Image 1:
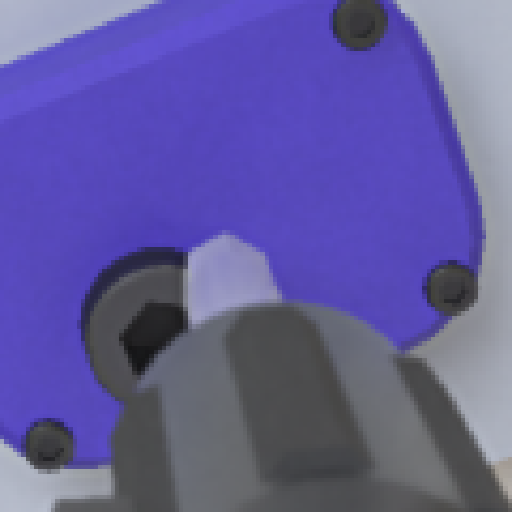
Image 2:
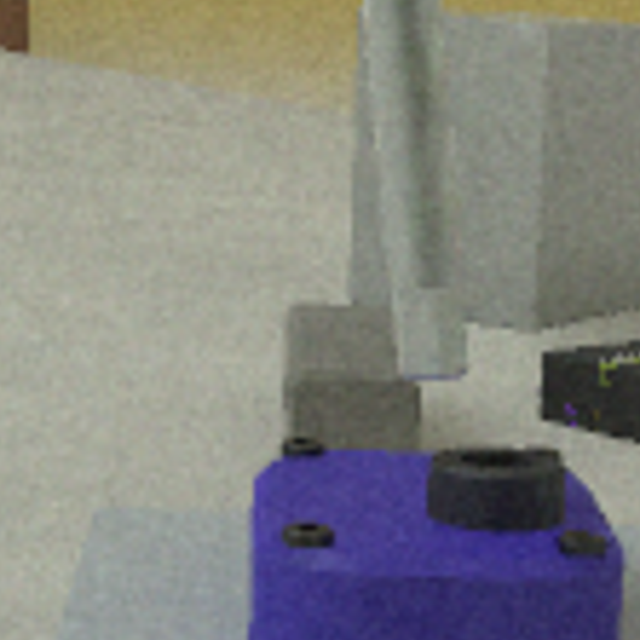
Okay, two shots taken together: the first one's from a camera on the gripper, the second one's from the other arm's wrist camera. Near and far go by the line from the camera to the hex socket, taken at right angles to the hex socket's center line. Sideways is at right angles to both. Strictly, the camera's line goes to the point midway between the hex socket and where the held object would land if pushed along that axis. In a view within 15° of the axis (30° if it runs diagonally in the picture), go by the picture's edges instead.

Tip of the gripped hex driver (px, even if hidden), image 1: [224, 274]
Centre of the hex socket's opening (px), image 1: [164, 341]
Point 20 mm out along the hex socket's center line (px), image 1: [190, 415]
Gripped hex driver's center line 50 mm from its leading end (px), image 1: [264, 411]
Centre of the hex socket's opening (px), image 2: [498, 460]
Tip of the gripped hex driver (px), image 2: [434, 374]
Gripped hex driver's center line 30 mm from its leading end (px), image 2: [409, 89]
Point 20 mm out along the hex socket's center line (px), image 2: [507, 271]
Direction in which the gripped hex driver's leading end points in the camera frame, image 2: [0.03, 0.94, 0.35]
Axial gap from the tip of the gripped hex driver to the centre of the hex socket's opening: 7.5 mm
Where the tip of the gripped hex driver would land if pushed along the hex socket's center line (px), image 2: [431, 443]
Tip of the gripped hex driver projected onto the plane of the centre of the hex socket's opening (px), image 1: [213, 250]

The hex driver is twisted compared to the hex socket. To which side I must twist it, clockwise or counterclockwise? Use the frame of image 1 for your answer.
Counterclockwise

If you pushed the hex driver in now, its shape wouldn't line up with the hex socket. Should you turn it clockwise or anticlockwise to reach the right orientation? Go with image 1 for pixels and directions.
Turn it anticlockwise.

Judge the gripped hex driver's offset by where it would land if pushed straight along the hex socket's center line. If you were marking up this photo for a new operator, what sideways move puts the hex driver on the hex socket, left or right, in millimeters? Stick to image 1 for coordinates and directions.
Left, 7.4 mm

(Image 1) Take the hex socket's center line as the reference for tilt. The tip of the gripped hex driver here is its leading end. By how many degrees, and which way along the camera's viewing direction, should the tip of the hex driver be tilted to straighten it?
7.3° toward the camera

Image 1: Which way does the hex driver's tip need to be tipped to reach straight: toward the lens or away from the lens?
Toward the lens, by 7.3°.

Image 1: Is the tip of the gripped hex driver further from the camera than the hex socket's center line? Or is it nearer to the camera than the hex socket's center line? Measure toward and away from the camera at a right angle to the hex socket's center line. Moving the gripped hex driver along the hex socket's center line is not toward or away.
Nearer

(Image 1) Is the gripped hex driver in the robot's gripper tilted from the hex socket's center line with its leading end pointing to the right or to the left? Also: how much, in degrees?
Right, 2.0°

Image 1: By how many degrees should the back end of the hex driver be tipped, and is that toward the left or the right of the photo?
2.0°, toward the right.
